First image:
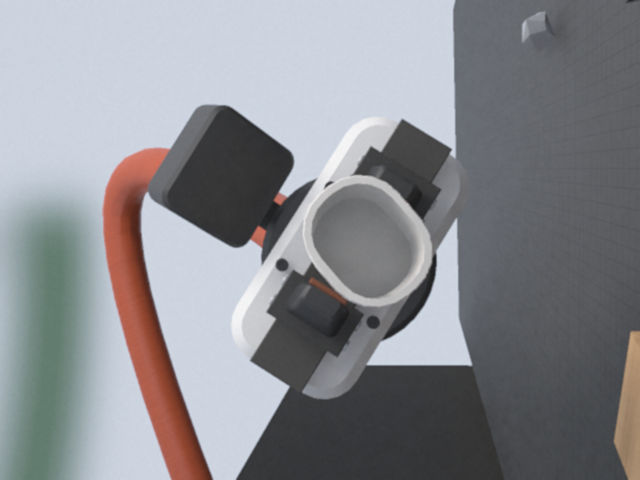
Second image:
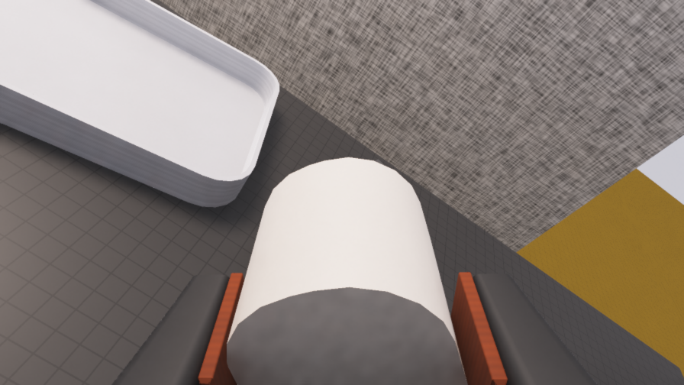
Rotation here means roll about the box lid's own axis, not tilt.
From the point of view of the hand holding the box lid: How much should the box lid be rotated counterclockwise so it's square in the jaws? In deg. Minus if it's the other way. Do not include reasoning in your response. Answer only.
-17.4
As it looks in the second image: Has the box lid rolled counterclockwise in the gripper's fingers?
yes
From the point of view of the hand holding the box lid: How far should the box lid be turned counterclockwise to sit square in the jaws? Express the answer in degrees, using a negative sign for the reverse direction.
-17.4
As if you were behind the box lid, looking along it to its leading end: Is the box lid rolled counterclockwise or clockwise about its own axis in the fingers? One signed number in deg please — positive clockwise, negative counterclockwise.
-17.4
